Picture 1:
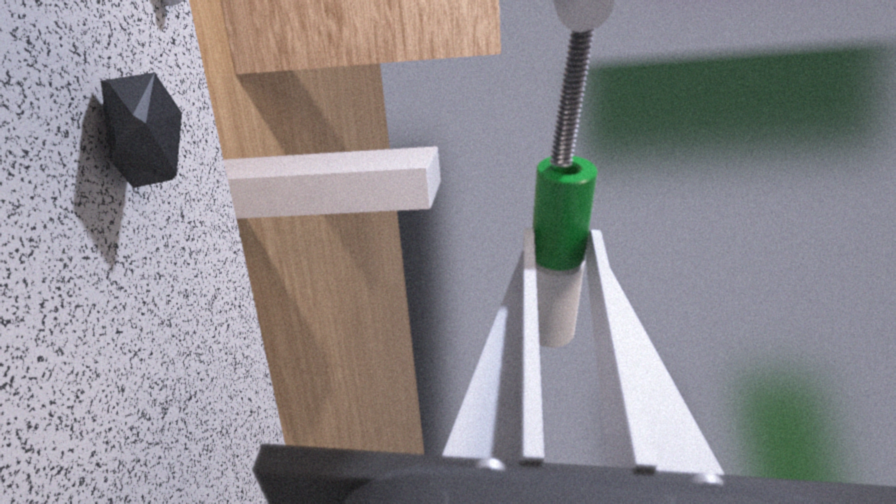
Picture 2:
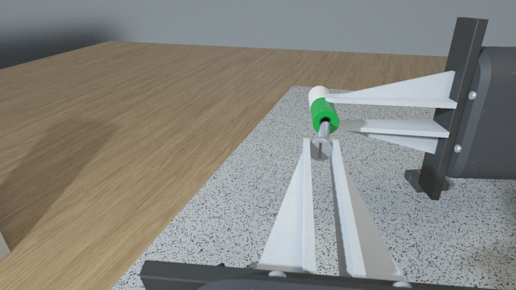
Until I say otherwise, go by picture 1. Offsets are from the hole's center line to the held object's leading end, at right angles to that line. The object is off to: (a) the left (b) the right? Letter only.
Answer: a
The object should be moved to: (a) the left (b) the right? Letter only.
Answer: b
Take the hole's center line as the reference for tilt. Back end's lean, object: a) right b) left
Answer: a
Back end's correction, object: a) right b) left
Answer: b
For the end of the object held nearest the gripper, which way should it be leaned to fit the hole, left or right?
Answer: left
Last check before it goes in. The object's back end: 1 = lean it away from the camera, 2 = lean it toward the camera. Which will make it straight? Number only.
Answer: 2
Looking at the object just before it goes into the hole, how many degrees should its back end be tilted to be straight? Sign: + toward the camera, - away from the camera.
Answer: +9.2°
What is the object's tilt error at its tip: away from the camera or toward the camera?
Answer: The tip is off by 9.2° toward the camera.
